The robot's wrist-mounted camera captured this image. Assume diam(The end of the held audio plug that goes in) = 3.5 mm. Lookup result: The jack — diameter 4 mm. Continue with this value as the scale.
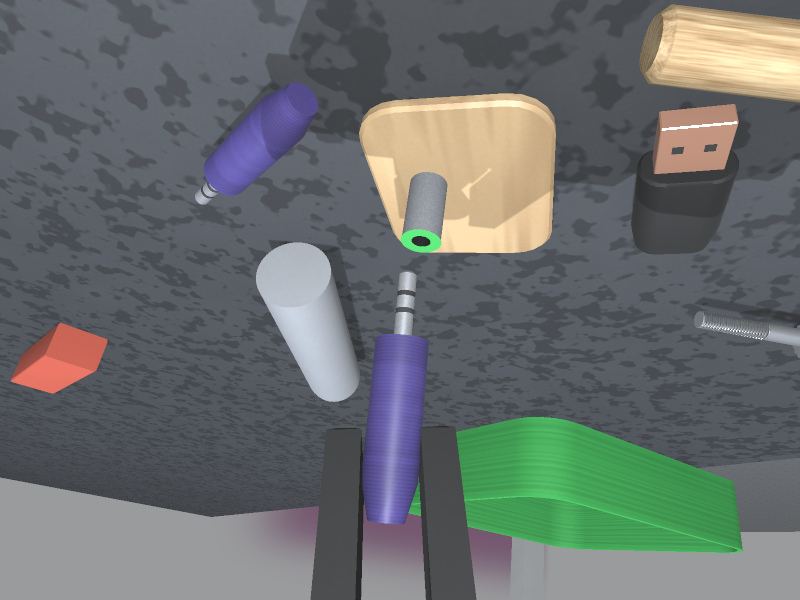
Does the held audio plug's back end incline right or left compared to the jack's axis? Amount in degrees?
3 deg right
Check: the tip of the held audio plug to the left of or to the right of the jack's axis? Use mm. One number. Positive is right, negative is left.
-2
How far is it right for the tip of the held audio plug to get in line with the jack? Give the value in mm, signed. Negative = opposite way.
2
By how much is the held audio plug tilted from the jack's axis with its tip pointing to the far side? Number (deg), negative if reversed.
-10
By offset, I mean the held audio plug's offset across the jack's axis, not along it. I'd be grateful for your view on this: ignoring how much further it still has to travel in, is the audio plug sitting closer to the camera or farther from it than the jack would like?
closer
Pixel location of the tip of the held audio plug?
(408, 272)
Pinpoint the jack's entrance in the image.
(421, 241)
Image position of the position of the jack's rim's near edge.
(421, 235)
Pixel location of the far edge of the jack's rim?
(420, 246)
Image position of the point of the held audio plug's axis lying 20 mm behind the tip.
(399, 371)
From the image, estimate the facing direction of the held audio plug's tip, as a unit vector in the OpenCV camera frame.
[0.09, -0.95, 0.29]
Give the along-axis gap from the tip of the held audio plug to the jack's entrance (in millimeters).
8
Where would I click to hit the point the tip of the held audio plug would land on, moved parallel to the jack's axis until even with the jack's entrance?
(413, 237)
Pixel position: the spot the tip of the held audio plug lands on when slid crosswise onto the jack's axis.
(416, 276)
